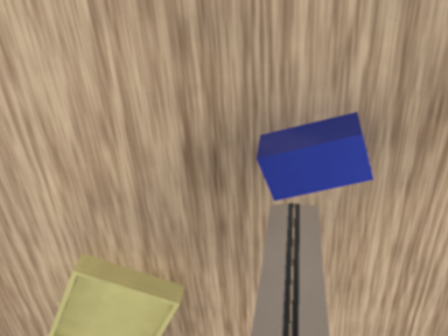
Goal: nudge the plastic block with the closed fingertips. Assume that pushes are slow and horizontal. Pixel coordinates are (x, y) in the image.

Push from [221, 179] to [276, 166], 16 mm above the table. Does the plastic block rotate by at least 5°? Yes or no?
No
